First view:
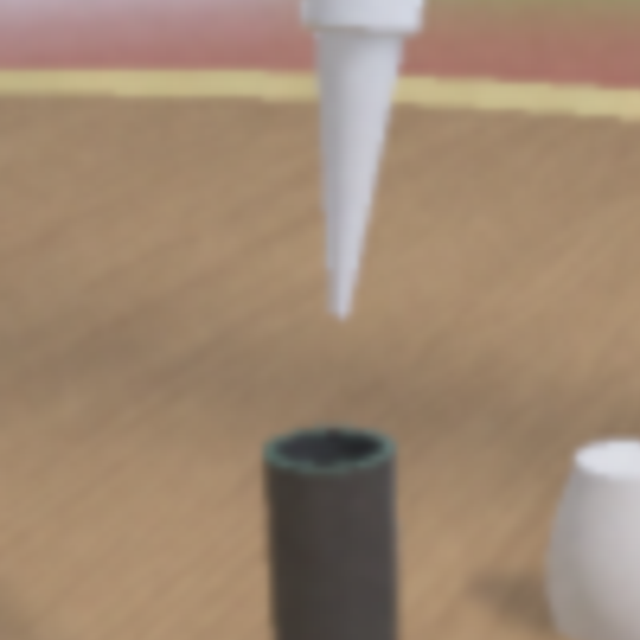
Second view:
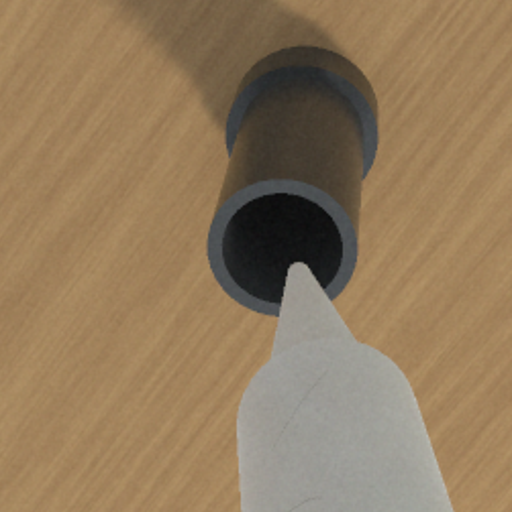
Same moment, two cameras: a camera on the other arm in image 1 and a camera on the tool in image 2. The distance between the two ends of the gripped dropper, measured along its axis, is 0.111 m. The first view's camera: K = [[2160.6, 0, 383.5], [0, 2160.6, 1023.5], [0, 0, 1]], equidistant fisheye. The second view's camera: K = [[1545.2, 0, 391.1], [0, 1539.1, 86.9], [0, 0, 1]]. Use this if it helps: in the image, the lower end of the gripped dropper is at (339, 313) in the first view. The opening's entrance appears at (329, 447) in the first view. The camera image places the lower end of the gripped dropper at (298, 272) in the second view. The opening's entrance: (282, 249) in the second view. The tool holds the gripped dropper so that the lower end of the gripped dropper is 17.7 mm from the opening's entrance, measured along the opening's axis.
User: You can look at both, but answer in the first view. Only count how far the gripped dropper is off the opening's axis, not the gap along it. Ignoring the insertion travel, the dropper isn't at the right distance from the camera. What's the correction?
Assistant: Bring it closer to the camera.
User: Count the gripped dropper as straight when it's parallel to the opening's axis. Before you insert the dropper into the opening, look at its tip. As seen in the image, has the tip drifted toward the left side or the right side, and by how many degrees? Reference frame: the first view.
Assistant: The left side, 5.7 degrees
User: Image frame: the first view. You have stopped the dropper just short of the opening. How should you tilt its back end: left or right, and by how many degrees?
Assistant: Left, 5.7°
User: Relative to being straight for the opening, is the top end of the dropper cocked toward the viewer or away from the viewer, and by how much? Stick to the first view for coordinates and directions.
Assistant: Away from the viewer, 7.4°
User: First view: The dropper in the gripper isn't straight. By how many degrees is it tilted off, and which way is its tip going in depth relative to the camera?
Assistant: 7.4°, tip toward the camera
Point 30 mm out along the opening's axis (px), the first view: (321, 238)
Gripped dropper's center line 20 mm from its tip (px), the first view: (349, 171)
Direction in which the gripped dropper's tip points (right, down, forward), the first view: [-0.07, 0.89, 0.45]
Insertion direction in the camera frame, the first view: [0.02, 0.82, 0.57]
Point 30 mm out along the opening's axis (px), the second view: (261, 366)
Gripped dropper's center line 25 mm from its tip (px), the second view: (315, 357)
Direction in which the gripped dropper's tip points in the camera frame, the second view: [-0.12, -0.21, 0.97]
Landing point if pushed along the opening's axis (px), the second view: (307, 211)
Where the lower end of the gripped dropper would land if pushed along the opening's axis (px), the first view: (342, 433)
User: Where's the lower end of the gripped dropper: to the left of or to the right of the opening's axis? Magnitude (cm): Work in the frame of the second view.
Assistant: 0.23 cm right
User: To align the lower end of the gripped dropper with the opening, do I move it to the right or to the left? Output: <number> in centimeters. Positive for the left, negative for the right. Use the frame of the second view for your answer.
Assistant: 0.23
